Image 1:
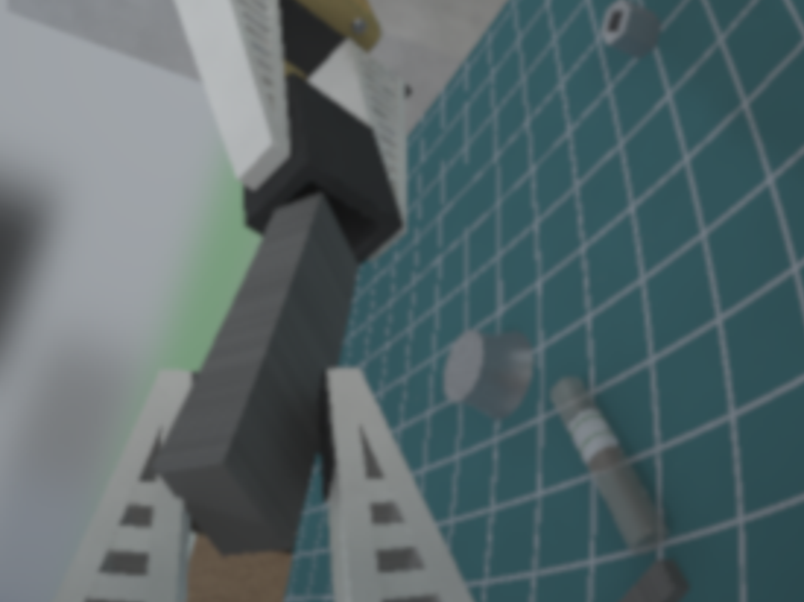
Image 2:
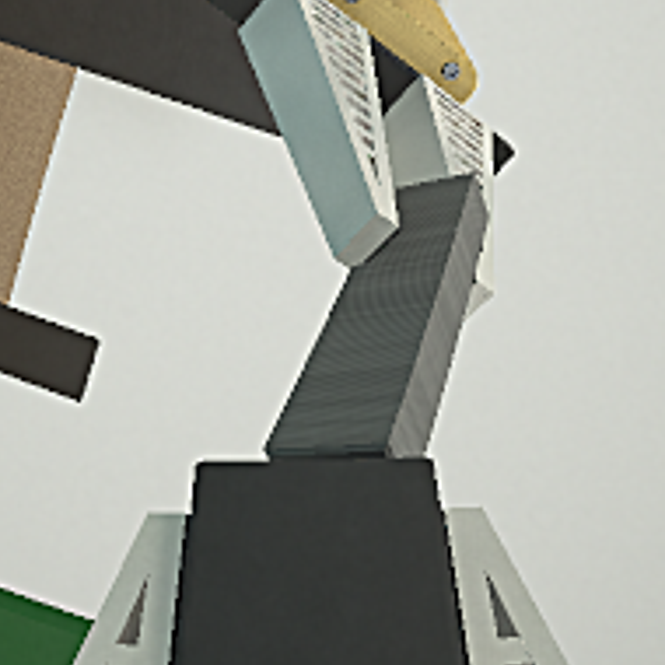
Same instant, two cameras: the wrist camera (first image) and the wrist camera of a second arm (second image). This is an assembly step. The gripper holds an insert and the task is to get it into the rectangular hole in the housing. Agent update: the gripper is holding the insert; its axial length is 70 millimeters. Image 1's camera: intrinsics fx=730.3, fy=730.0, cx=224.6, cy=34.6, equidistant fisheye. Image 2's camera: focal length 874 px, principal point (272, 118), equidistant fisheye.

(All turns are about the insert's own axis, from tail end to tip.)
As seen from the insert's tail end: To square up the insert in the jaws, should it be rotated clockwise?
yes
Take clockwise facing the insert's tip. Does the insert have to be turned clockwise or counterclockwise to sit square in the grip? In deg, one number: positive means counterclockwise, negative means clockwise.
27
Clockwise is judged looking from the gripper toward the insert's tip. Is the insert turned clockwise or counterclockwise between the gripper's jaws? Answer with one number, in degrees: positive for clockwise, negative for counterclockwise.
-27
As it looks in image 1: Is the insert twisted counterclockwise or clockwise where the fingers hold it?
counterclockwise
